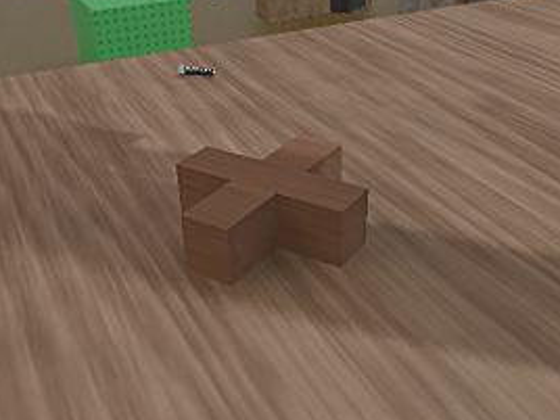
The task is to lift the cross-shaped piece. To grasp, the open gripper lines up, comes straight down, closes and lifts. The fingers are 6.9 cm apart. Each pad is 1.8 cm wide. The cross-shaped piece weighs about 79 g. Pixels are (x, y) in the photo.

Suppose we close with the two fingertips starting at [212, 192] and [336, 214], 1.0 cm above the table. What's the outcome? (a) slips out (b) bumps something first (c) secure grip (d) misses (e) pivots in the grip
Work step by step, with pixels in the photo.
Way in: a finger hits the cross-shaped piece at [331, 187].
Answer: b
